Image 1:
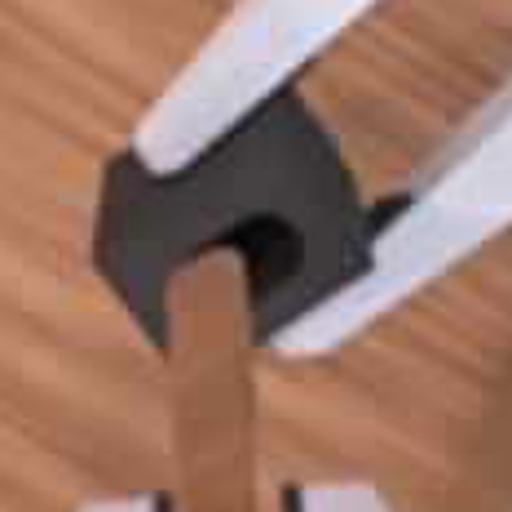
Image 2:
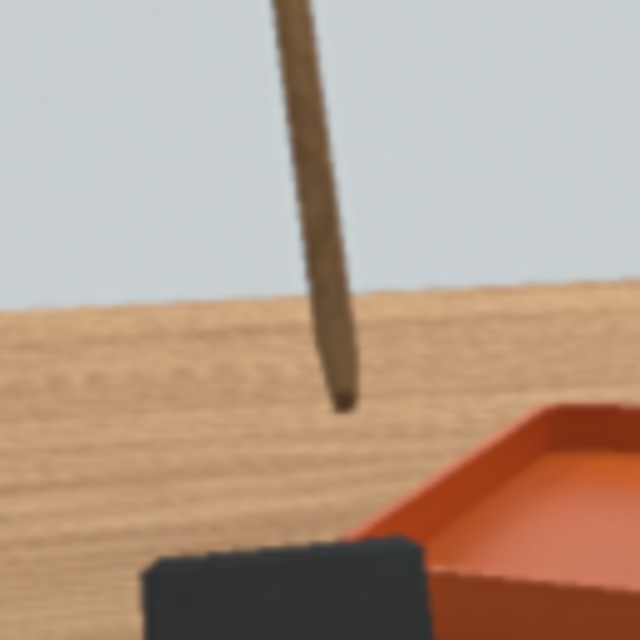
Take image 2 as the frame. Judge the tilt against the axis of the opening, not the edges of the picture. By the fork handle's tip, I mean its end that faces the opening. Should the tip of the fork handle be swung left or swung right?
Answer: It should be swung left.
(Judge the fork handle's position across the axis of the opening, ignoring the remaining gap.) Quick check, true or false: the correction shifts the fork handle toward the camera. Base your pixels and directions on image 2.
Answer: True
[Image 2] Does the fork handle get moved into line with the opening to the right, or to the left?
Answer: left
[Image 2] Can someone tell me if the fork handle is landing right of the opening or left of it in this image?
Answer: It's landing right of it.
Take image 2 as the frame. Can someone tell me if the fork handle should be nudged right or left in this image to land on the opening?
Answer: It should be nudged left.
